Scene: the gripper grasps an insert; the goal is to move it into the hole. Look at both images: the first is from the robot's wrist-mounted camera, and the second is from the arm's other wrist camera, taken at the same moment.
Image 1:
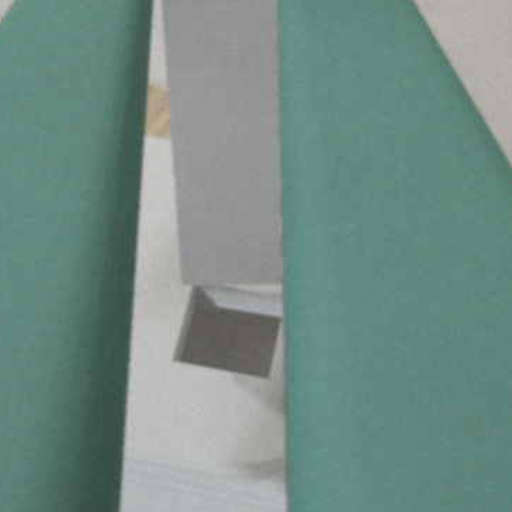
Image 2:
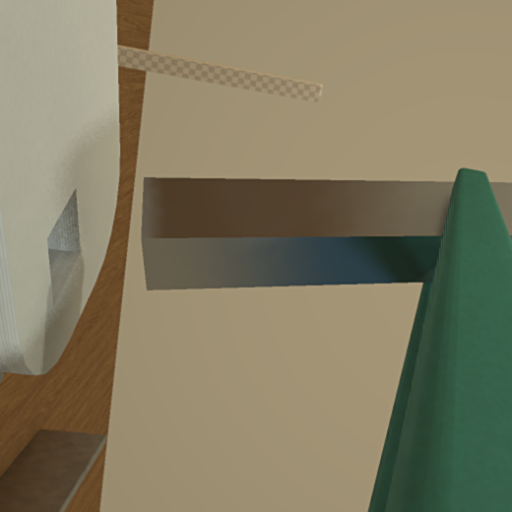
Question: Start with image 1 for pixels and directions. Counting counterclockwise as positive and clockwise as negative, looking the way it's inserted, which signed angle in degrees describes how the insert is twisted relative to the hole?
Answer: 11°

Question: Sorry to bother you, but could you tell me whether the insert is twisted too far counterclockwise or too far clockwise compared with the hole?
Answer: Counterclockwise

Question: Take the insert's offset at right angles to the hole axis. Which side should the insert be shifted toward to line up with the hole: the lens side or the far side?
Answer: the lens side

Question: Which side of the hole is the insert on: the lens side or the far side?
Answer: the far side

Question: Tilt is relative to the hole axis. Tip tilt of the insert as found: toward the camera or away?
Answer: As found, the tip is tilted 11° toward the camera.

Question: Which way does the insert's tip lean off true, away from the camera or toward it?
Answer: Toward
